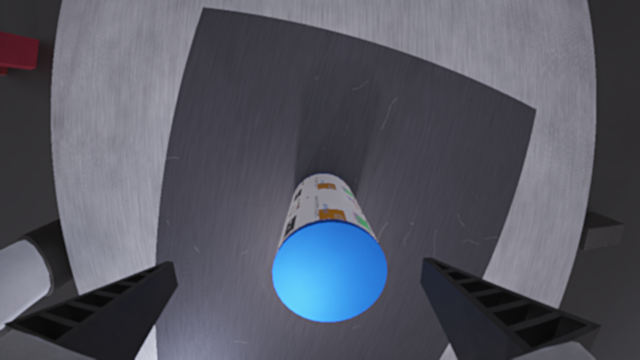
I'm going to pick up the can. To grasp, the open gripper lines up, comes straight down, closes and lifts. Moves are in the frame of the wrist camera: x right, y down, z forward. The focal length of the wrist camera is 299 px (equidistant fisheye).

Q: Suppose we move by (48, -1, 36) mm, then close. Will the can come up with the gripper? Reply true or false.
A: false
